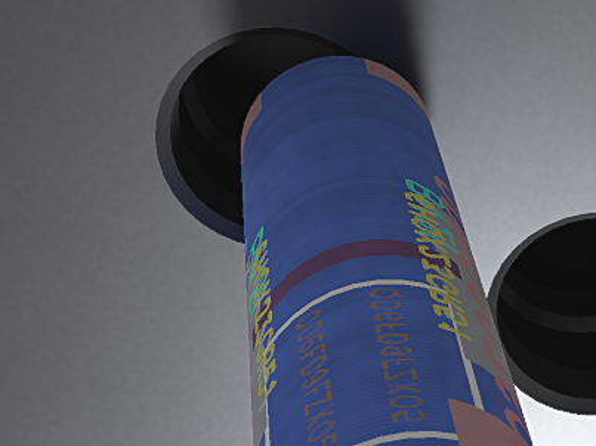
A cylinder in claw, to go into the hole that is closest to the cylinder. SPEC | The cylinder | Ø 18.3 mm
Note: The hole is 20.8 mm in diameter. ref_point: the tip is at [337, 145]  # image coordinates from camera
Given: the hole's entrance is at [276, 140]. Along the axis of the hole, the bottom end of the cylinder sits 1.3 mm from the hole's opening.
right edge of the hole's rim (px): [383, 157]
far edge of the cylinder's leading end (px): [322, 230]
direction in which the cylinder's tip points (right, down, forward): [-0.15, -0.31, 0.94]
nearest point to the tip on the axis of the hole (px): [275, 146]
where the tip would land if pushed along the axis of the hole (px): [338, 139]
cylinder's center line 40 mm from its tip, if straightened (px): [309, 369]
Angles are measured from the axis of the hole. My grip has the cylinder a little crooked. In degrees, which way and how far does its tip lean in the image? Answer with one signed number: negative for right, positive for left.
7°
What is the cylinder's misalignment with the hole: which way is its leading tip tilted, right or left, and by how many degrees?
Left, 7 degrees
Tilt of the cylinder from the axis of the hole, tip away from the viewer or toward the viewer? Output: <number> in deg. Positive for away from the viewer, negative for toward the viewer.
1
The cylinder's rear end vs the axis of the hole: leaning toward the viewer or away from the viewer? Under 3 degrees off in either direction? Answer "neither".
neither
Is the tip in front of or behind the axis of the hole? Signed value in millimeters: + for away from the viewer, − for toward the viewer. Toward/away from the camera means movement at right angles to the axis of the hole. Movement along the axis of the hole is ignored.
-1
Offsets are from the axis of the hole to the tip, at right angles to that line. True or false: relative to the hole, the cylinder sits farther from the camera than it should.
False
